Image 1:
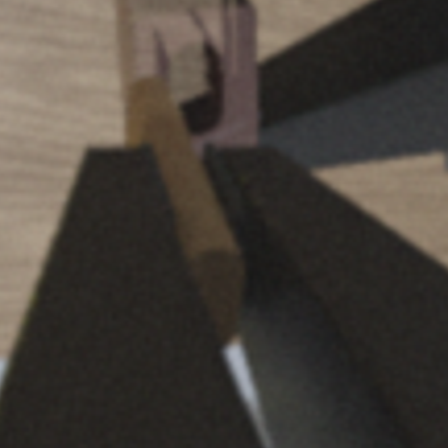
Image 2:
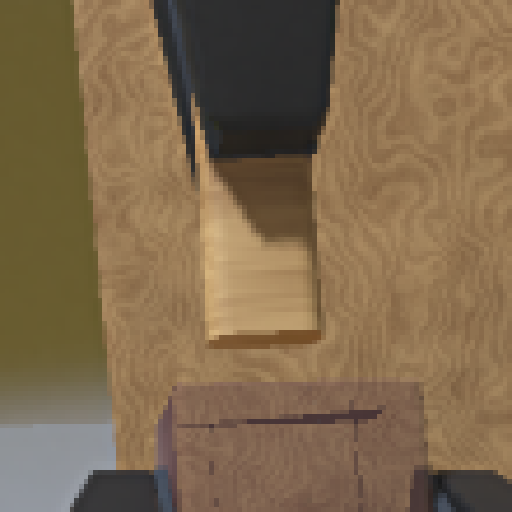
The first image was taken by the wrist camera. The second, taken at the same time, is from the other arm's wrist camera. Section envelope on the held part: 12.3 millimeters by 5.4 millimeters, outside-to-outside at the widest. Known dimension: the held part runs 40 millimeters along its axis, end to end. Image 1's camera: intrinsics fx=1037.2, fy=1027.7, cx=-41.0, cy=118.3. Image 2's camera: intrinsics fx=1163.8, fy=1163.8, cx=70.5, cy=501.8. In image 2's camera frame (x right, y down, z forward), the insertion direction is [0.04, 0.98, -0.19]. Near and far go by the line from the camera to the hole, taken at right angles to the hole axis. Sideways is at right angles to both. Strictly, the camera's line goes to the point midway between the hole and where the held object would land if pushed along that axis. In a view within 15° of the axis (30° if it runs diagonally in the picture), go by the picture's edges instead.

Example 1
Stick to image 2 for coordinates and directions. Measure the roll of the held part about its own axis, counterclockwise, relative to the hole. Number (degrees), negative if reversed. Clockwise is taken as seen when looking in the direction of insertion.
-6

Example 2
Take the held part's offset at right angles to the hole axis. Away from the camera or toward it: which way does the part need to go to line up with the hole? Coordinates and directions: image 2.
toward

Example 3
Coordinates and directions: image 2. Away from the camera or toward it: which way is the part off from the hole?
away

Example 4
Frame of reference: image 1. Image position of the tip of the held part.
(146, 119)

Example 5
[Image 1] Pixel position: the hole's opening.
(196, 89)

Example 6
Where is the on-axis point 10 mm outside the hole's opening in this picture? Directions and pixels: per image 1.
(211, 121)

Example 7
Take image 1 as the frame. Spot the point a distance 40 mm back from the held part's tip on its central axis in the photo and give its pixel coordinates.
(210, 303)

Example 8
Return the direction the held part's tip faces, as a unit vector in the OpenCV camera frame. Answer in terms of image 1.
[0.01, -0.43, 0.90]

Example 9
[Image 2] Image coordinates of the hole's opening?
(280, 403)

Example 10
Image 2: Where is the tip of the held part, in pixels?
(265, 340)

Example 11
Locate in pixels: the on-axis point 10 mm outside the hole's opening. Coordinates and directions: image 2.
(273, 306)

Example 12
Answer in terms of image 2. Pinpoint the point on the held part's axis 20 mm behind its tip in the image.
(253, 165)

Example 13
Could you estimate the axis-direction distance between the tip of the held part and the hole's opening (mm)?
9 mm

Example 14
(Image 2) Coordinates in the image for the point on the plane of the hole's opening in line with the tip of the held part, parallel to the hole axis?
(271, 424)

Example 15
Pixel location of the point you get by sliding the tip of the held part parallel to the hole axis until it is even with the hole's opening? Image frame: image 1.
(136, 90)
